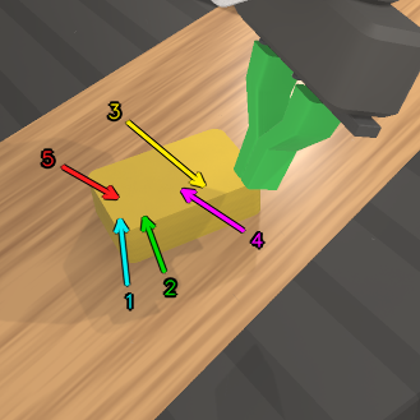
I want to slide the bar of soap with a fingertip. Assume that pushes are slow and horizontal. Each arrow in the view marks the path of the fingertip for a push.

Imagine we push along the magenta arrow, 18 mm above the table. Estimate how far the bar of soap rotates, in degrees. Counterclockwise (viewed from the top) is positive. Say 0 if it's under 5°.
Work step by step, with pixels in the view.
The push goes from (242, 230) to (183, 190).
In the view, it goes mostly left.
The center of mass is at (175, 192). Projected to the push's height, it's at (174, 185).
The push's line passes through the center of mass.
Pushing left, through the center of mass, slides it with almost no turn.
Answer: 0
